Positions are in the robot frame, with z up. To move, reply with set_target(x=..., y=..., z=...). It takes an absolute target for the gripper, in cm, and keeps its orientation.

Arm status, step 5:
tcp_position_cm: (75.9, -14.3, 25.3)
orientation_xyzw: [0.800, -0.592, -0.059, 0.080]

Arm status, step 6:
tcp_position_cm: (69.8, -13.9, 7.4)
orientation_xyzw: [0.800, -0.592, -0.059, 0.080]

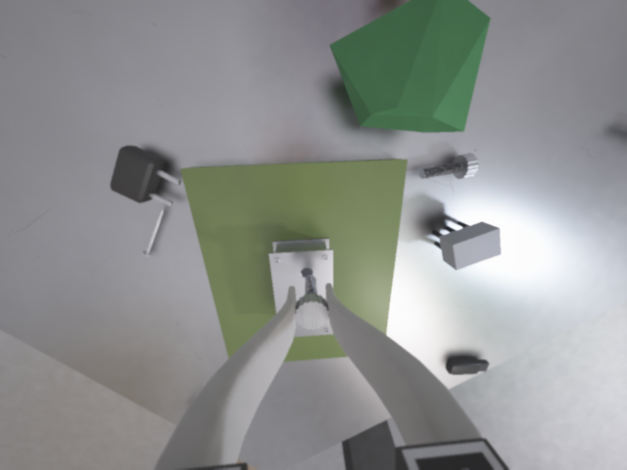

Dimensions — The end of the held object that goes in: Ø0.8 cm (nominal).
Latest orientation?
[0.800, -0.592, -0.059, 0.080]

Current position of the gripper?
(69.8, -13.9, 7.4)

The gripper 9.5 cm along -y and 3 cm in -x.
set_target(x=66.8, y=-23.4, z=7.4)

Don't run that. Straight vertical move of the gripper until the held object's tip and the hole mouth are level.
set_target(x=69.8, y=-13.9, z=6.7)
